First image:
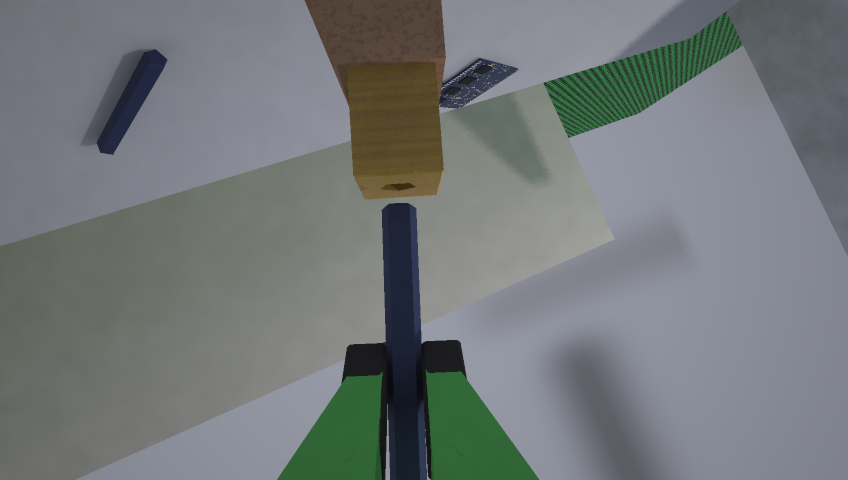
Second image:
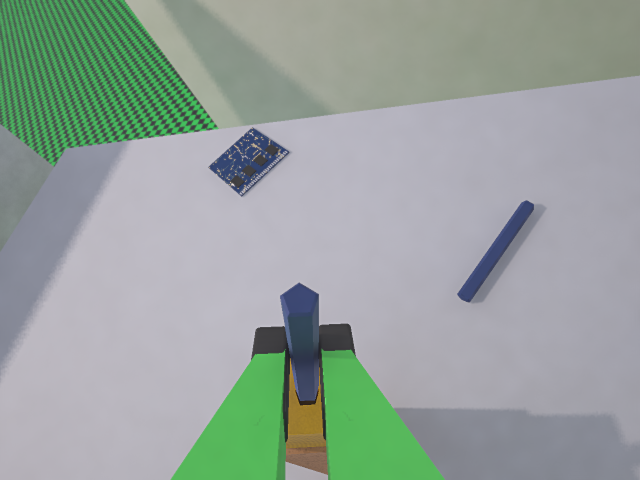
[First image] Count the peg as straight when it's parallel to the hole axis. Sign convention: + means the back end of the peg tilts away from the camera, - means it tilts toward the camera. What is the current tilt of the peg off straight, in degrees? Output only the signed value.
-2
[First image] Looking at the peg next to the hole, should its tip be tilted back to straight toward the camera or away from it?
Its tip should be tilted back toward the camera.
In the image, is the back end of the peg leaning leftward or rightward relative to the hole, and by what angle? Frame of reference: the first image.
Leftward, 2°
